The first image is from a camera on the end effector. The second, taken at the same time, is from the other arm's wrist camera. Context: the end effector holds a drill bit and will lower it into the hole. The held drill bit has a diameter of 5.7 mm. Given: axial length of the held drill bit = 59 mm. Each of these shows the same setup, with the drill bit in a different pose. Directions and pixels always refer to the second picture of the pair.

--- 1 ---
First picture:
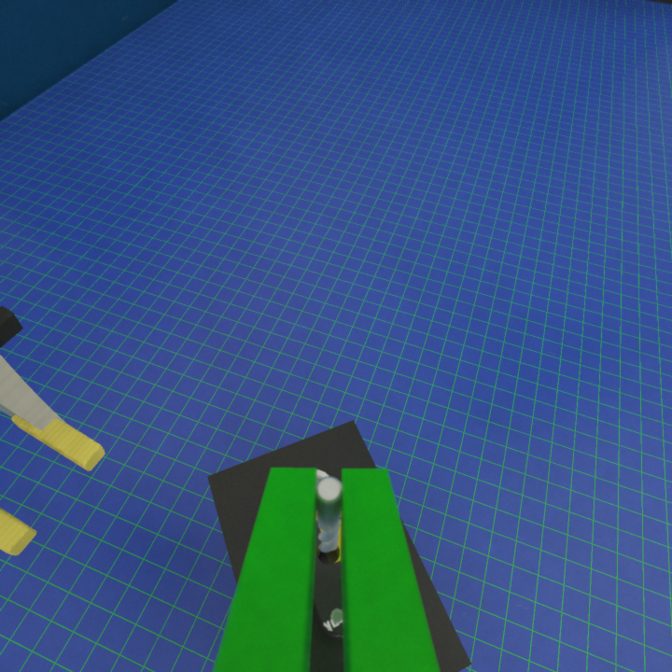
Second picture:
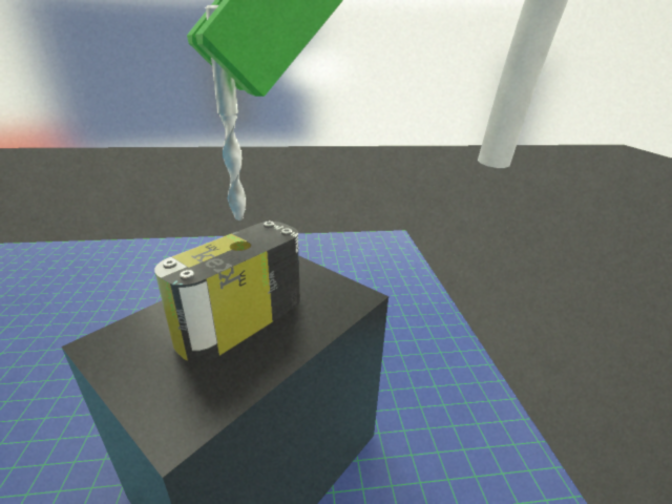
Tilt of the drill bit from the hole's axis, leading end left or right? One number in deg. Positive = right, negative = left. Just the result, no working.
-1

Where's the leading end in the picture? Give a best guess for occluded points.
(238, 217)

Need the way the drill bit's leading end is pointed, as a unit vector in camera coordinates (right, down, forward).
[-0.03, 0.88, 0.48]

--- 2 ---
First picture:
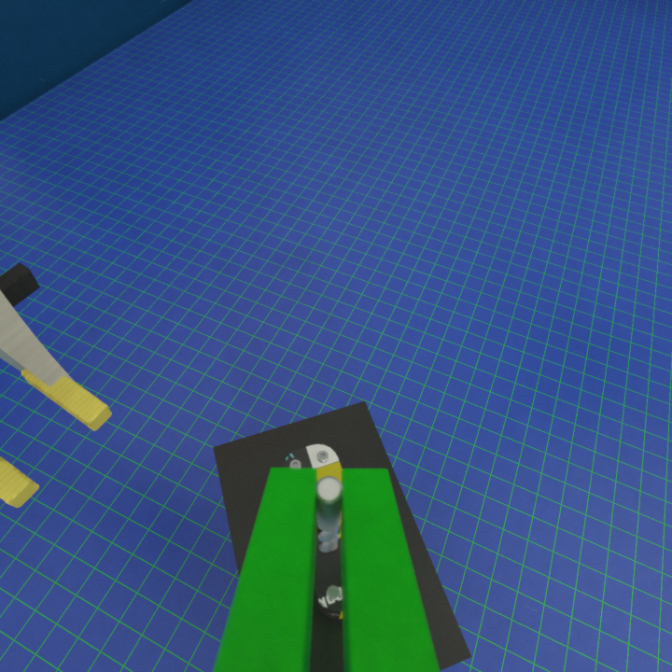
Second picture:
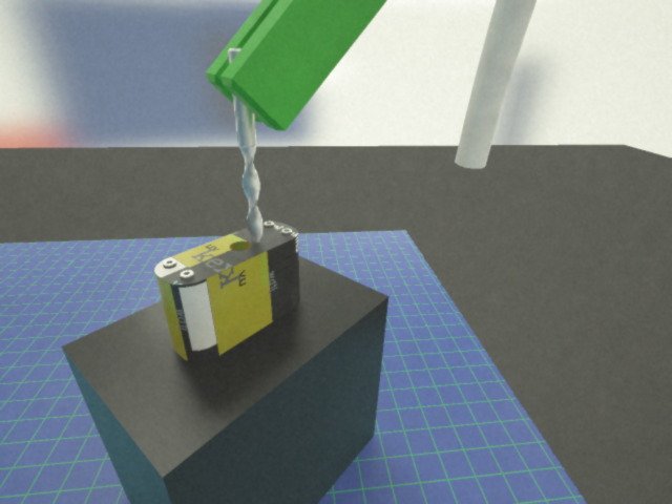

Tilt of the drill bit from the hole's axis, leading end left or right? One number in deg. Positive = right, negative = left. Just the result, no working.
0

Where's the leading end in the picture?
(256, 239)

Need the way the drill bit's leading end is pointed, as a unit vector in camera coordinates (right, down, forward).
[-0.02, 0.88, 0.48]

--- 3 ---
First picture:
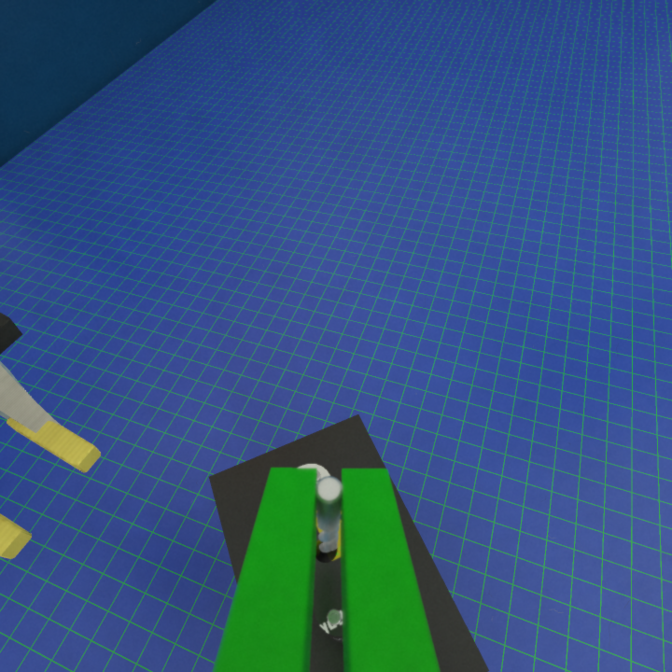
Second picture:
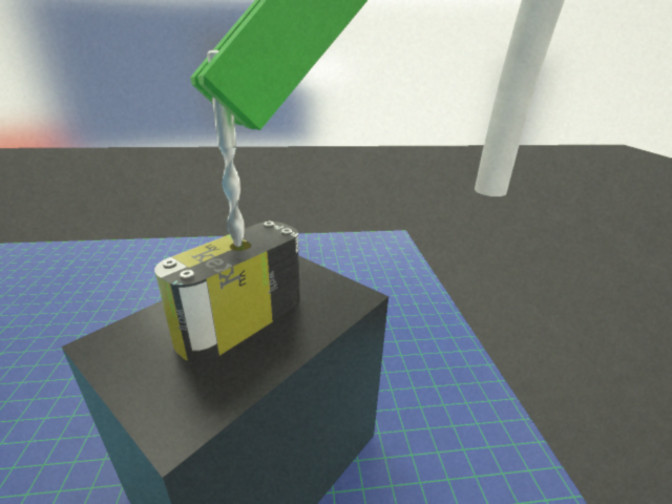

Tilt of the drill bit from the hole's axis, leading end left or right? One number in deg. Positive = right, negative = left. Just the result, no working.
-1

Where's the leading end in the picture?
(237, 243)

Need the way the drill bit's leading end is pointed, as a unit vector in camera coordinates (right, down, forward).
[-0.01, 0.92, 0.40]

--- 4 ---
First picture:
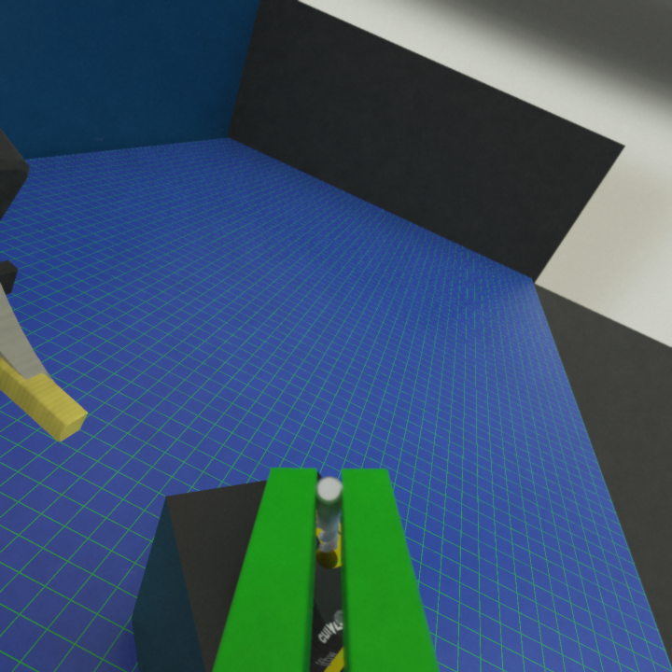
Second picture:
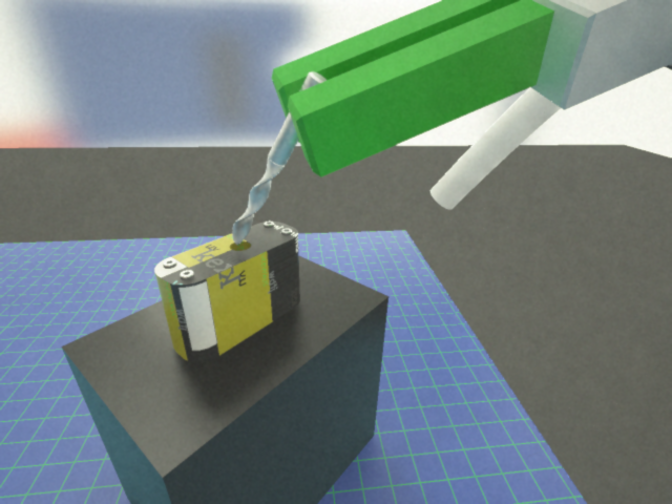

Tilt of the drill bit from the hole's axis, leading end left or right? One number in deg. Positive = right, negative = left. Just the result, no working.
-26

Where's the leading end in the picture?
(236, 238)

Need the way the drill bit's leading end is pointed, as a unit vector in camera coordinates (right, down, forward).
[-0.51, 0.68, 0.52]

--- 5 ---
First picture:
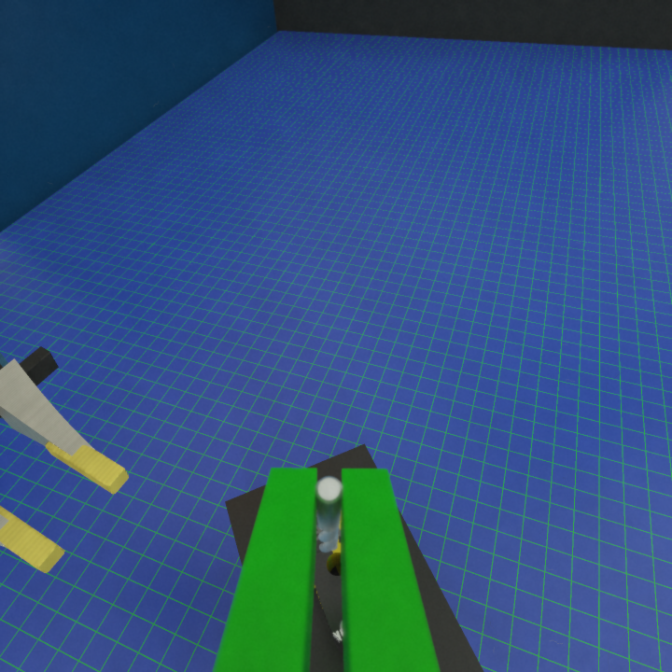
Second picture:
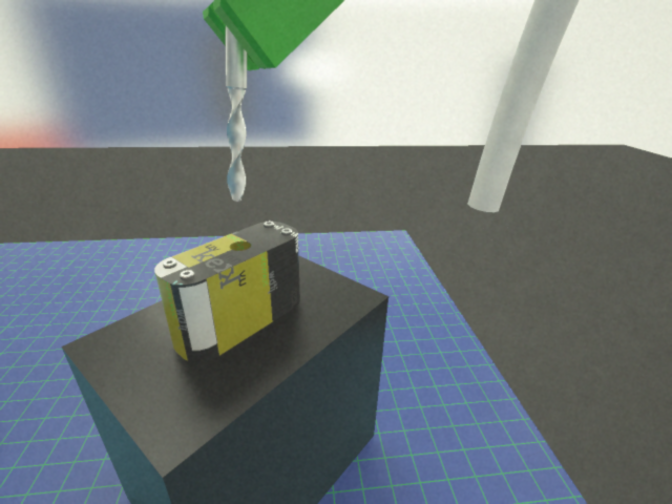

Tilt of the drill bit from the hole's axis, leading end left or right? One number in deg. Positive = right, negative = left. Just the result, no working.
-6

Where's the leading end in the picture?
(236, 199)

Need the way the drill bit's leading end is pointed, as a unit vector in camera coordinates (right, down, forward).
[-0.10, 0.93, 0.36]
